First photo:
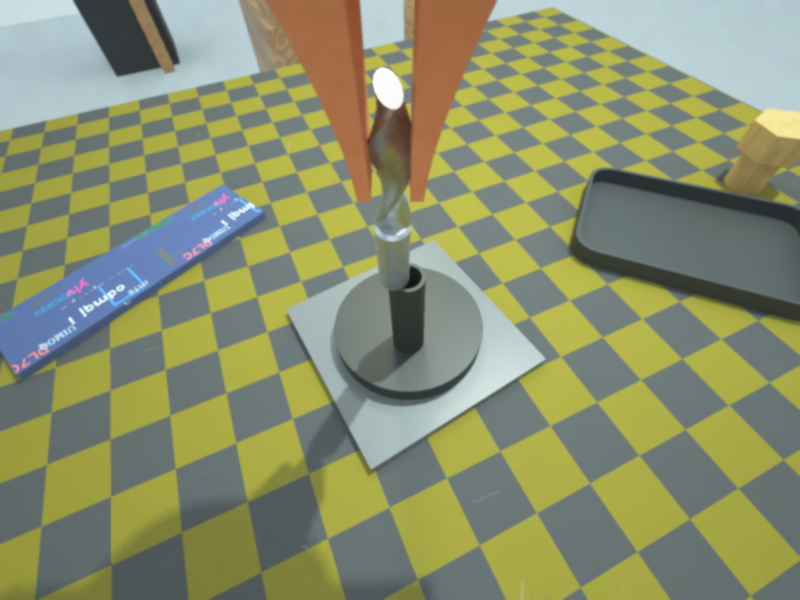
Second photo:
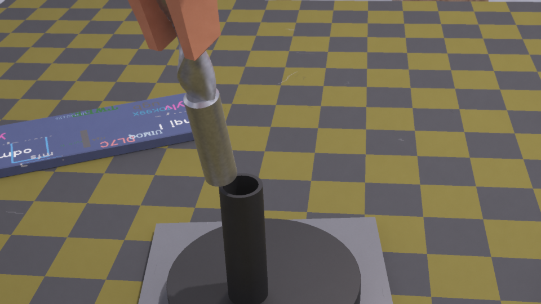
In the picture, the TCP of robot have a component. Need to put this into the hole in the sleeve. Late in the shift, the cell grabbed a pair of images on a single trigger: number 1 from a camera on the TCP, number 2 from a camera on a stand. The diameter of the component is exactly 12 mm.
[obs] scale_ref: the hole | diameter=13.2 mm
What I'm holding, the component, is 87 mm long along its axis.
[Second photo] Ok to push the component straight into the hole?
Not yet. Swing the component's back end 6° right and 12° to the far side, pivoting on its bottom. Shift the component 7 mm right and 1 mm to the far side. Then push it straight in.
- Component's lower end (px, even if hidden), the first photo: (394, 278)
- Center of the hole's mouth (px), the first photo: (406, 276)
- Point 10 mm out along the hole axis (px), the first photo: (405, 260)
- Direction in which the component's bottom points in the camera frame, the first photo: [0.00, 0.39, 0.92]
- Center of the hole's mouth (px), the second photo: (240, 185)
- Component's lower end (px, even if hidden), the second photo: (221, 176)
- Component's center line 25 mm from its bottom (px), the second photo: (208, 126)
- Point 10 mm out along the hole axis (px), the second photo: (239, 162)
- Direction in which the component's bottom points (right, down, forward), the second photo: [0.12, 0.71, 0.69]
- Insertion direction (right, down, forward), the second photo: [0.03, 0.85, 0.52]
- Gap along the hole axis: 5 mm
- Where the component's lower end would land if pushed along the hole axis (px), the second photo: (222, 187)
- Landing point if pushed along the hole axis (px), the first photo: (394, 285)
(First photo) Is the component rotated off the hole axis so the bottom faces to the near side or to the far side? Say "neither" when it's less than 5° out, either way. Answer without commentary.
Far side
